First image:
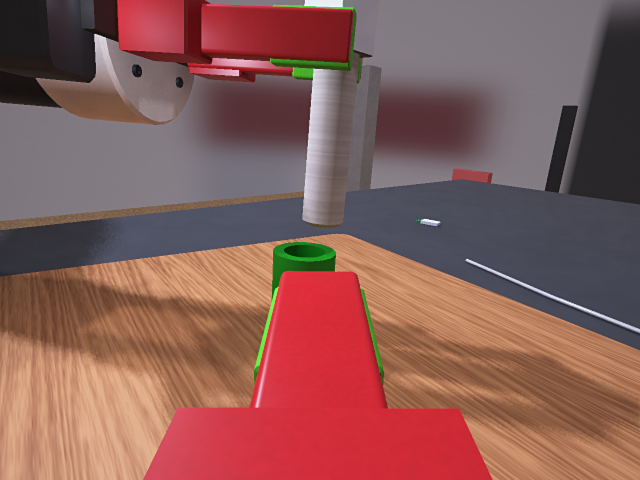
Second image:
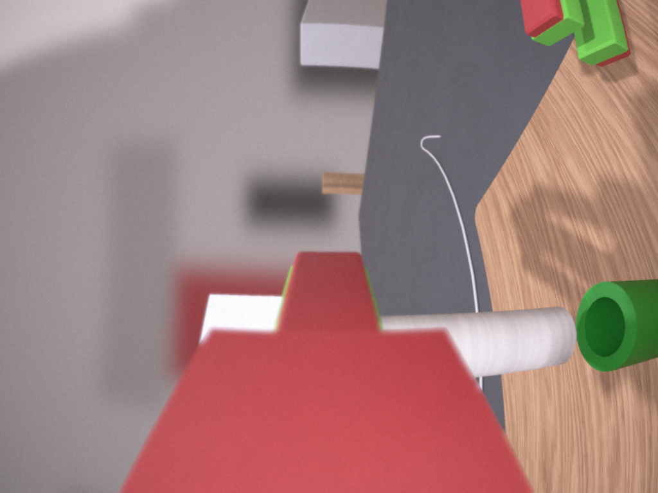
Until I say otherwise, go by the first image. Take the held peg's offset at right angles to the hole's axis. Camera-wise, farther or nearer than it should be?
Farther

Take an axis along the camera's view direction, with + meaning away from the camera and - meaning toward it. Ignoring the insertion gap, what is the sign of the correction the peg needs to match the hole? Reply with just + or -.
-

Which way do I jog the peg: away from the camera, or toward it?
toward

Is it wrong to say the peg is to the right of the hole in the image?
No
